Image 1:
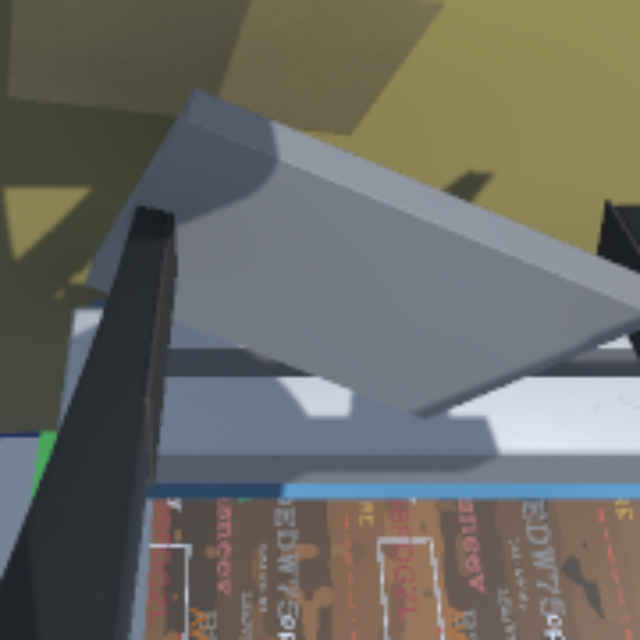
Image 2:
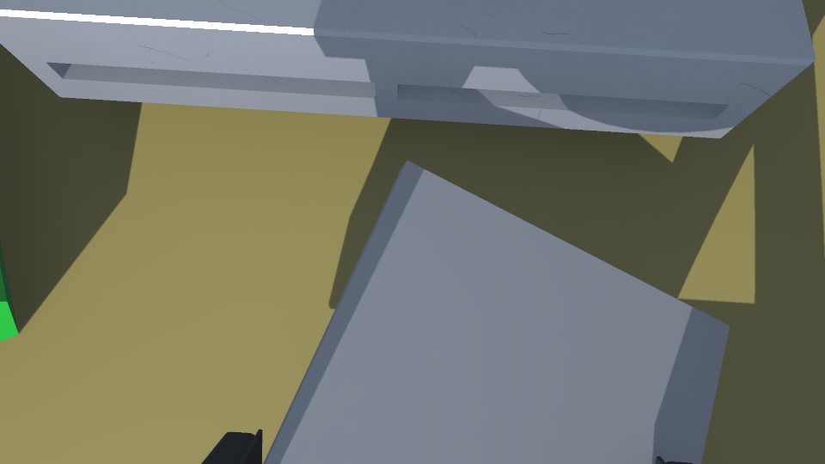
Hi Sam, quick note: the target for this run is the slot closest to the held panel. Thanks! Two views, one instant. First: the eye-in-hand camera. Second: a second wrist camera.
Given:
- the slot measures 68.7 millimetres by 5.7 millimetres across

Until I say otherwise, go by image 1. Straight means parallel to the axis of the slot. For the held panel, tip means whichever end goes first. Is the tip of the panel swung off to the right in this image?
No.
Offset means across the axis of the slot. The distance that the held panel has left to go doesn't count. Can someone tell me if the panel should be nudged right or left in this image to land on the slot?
It should be nudged left.
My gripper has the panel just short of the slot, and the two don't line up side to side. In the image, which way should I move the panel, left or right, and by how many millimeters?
Left, 1 mm
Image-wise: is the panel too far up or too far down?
Too far down
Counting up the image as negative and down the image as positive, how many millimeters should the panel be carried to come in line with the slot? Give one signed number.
-4 mm
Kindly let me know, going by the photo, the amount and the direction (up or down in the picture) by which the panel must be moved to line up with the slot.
Up, 4 mm
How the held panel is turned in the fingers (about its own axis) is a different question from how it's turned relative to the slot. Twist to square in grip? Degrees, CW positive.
-15°
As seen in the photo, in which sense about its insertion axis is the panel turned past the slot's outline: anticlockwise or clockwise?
clockwise
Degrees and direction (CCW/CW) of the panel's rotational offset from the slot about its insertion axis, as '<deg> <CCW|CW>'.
15 CW
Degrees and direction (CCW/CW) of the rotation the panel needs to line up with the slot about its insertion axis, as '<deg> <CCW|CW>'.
15 CCW
